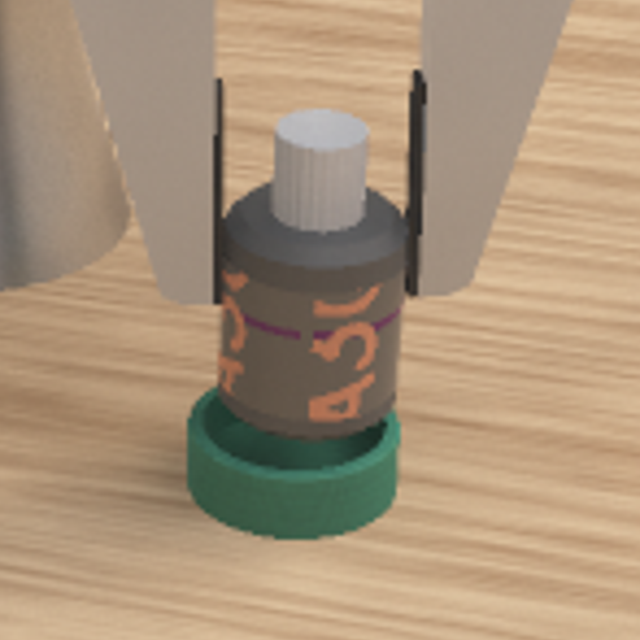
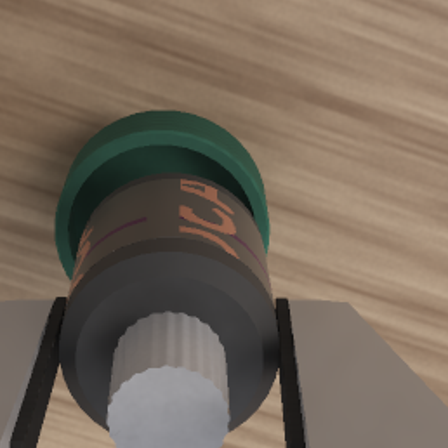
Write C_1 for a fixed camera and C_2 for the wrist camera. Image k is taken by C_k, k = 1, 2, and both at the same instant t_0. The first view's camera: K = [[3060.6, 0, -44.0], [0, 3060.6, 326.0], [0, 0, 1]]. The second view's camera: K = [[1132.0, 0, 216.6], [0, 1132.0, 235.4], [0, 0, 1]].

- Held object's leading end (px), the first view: (306, 402)
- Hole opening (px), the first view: (293, 421)
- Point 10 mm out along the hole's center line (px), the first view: (296, 359)
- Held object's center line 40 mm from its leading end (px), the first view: (321, 141)
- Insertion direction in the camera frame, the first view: [0.02, 0.87, 0.49]
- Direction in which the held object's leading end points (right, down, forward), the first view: [0.01, 0.87, 0.49]
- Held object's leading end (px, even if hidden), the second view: (172, 254)
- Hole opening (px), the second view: (162, 234)
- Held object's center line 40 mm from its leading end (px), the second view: (168, 411)
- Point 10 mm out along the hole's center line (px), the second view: (159, 264)
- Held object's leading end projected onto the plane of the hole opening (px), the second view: (172, 243)
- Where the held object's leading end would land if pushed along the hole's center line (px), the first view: (305, 426)

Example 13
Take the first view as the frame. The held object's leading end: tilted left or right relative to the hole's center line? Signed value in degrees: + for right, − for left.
-1

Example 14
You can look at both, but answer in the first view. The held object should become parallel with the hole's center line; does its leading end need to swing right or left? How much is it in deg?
Right, 1°

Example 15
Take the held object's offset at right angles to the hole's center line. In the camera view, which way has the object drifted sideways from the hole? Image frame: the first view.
To the right

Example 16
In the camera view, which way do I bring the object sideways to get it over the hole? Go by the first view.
To the left

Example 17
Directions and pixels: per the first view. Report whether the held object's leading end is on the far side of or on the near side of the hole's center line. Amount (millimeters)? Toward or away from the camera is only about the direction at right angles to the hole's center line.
Near side, 1.2 mm

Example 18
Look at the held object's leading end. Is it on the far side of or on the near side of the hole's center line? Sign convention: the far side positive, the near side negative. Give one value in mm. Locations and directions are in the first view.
-1.2

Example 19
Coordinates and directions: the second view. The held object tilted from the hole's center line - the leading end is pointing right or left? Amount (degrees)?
Left, 1°

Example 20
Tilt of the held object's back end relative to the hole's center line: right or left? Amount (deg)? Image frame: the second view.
Right, 1°
